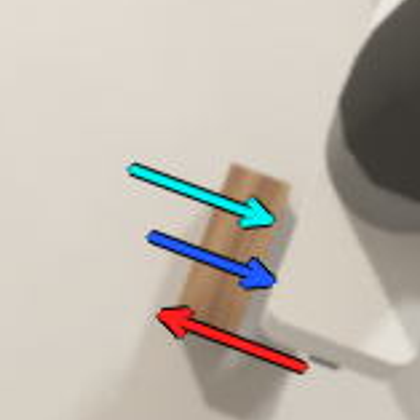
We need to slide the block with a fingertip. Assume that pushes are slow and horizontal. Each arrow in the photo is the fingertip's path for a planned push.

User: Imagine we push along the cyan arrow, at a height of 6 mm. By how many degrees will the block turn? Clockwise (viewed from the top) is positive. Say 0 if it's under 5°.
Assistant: 39
